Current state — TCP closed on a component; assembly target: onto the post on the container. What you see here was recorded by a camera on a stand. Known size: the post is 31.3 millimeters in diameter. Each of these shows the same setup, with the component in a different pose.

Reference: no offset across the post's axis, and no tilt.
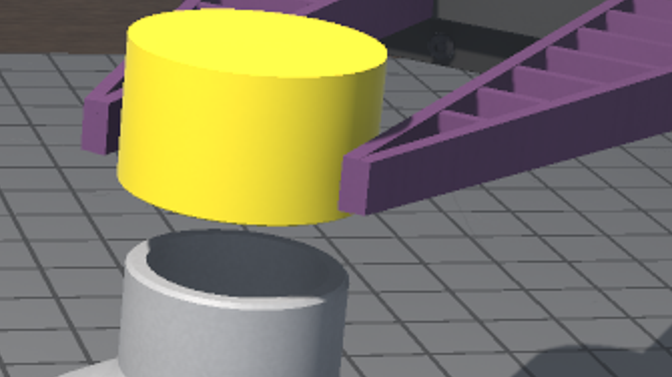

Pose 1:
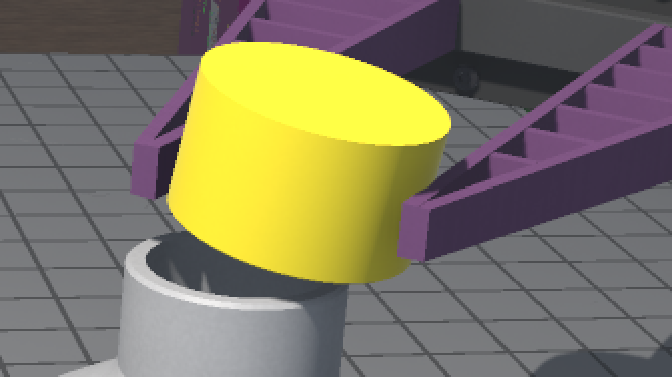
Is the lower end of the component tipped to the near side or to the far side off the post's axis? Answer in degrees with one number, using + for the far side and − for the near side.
4

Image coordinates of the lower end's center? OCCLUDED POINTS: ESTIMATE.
[290, 226]

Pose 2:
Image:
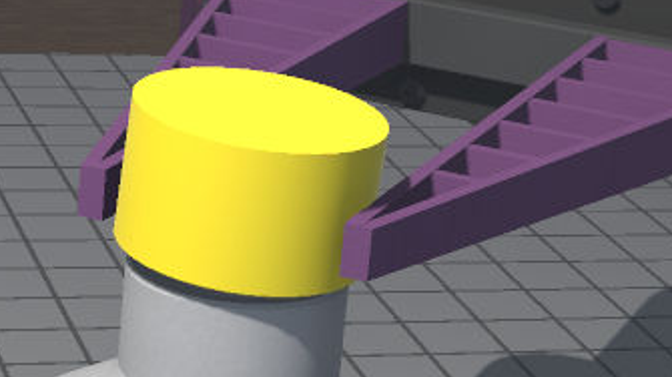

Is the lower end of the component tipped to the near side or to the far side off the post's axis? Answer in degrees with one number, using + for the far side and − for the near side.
2

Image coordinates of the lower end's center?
[239, 247]
